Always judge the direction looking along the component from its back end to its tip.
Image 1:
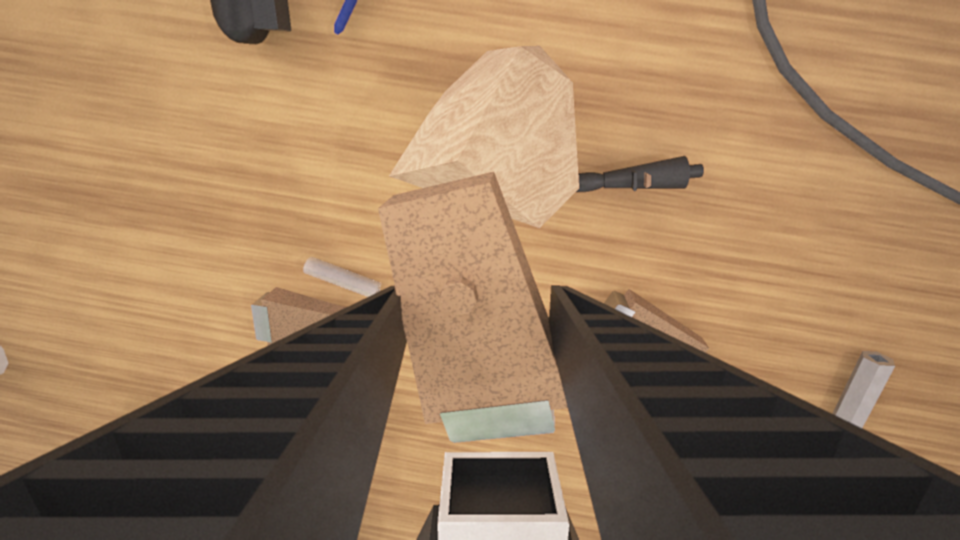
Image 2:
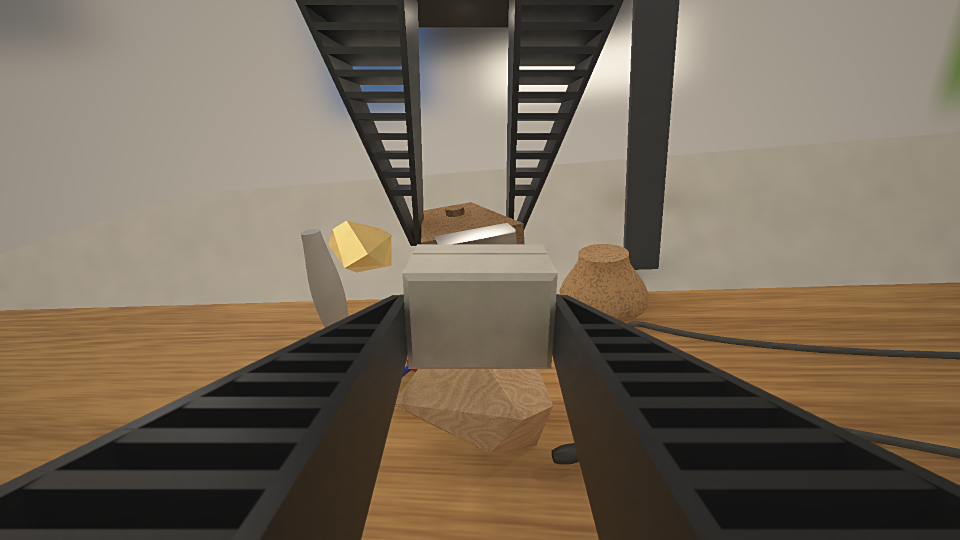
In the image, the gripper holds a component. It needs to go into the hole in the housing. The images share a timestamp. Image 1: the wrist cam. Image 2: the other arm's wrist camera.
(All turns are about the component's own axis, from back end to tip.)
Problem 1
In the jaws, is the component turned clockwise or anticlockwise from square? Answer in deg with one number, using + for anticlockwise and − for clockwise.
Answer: -7

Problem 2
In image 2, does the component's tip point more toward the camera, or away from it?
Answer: toward

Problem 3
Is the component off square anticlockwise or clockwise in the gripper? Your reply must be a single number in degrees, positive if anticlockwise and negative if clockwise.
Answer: -7
